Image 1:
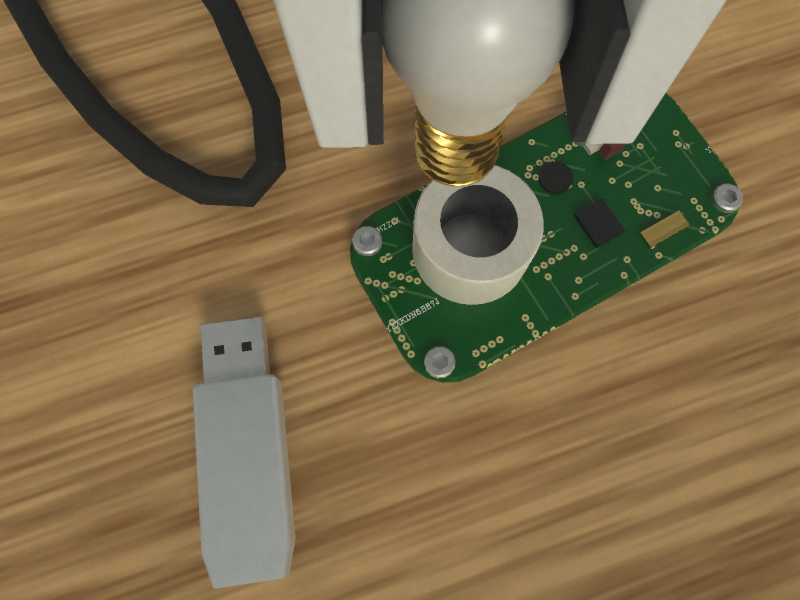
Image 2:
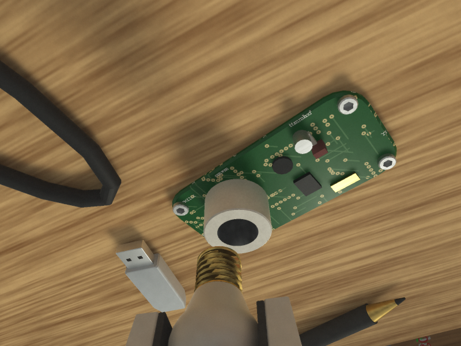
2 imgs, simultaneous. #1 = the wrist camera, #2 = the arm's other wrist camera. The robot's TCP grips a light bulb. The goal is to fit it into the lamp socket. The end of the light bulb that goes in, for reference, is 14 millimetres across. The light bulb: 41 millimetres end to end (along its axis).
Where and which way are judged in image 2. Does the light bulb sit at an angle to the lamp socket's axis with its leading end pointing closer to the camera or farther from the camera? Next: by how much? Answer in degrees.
Farther, 7°
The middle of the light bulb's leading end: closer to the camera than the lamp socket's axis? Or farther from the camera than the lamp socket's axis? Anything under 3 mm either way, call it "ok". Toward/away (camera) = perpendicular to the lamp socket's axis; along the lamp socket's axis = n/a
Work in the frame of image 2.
Closer
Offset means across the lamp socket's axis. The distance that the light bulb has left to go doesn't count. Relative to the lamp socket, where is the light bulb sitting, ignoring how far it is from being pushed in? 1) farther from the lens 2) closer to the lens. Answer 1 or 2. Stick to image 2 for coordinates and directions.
2
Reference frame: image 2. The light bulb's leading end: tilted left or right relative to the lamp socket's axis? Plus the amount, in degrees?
Right, 1°
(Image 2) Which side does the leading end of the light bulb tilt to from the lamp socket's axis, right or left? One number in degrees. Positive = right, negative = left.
1
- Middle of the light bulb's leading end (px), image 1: [455, 152]
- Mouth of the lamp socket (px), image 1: [479, 220]
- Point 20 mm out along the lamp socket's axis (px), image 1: [494, 170]
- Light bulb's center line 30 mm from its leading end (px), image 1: [475, 9]
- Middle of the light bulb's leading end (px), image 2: [219, 260]
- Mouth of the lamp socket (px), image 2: [237, 232]
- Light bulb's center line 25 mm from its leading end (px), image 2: [216, 333]
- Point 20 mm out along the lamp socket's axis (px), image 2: [240, 282]
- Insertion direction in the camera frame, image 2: [-0.02, -0.65, 0.76]
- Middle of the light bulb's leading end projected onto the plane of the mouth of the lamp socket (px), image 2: [219, 224]
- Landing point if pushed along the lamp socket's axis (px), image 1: [448, 192]
